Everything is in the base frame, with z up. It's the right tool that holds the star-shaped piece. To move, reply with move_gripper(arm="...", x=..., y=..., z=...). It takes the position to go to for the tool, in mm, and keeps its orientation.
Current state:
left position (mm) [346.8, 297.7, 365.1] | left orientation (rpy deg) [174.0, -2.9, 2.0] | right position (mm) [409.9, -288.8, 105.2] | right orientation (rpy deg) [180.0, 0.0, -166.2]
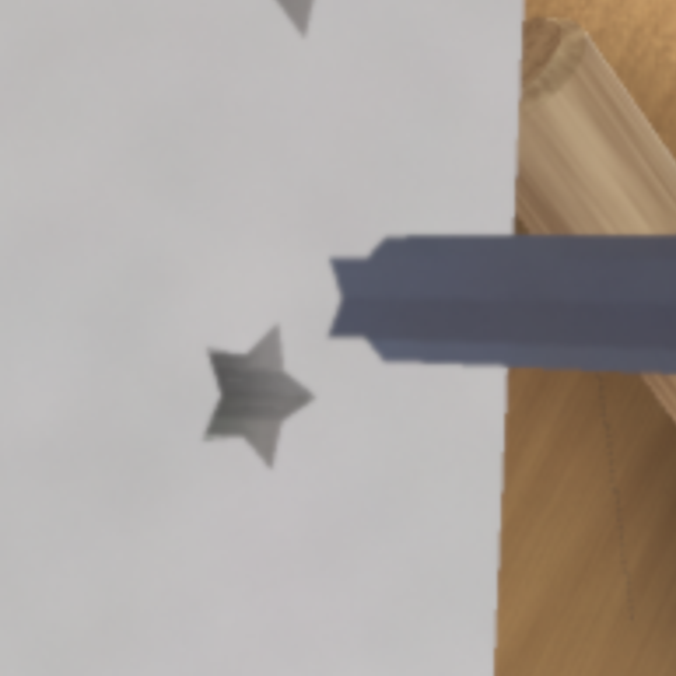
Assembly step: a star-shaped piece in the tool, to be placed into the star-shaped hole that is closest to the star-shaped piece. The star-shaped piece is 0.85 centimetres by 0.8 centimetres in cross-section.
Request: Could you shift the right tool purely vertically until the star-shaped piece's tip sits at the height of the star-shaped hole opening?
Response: move_gripper(arm="right", x=409.9, y=-288.8, z=93.2)
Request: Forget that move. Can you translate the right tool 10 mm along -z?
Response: move_gripper(arm="right", x=409.9, y=-288.8, z=95.2)
